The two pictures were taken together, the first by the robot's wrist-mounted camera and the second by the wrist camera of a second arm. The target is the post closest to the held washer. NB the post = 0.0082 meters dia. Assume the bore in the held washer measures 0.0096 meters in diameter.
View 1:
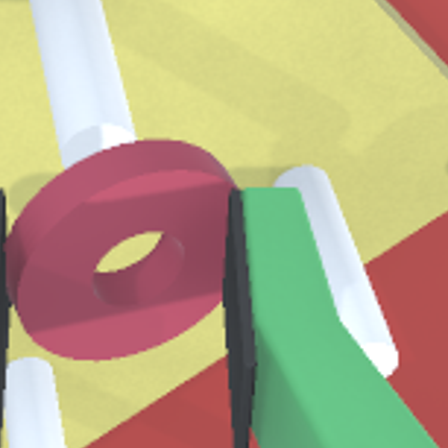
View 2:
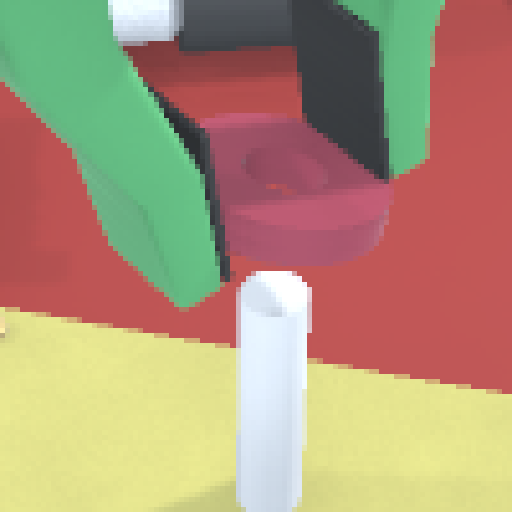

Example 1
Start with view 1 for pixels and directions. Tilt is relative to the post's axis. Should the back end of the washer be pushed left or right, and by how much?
Left, 12°
